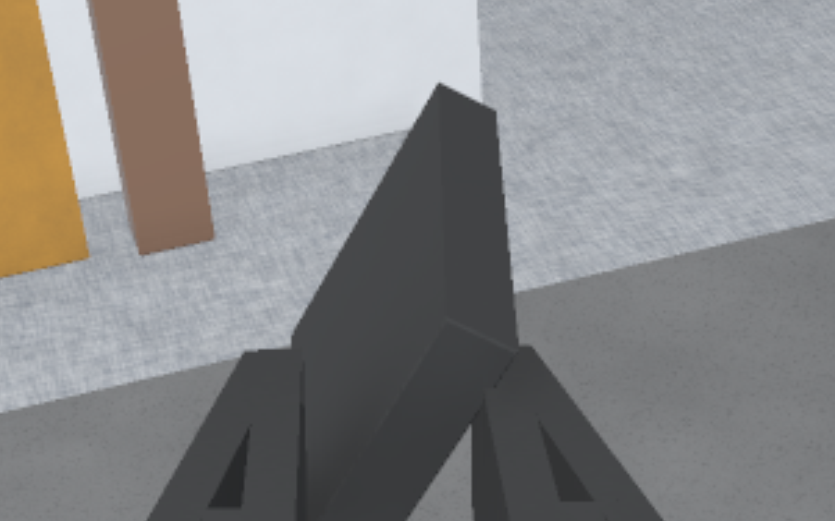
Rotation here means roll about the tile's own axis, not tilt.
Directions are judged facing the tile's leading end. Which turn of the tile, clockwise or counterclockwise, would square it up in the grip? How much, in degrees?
Clockwise, 28°
